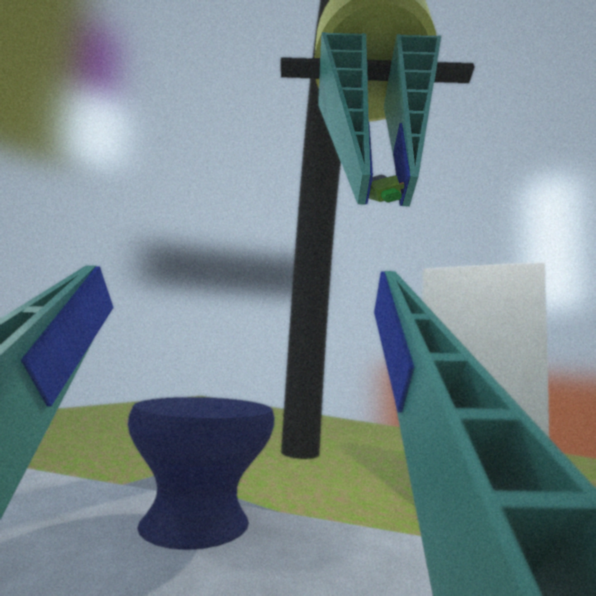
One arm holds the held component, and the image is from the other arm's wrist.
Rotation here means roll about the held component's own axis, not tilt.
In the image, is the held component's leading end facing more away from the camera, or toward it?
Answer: Toward
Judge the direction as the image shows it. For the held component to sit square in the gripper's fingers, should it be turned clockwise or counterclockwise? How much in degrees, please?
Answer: Clockwise, 17.9°
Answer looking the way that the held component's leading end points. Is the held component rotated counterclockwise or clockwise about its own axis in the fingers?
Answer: Clockwise
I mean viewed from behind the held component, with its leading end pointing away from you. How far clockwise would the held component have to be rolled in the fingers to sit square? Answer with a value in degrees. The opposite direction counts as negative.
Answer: -17.9
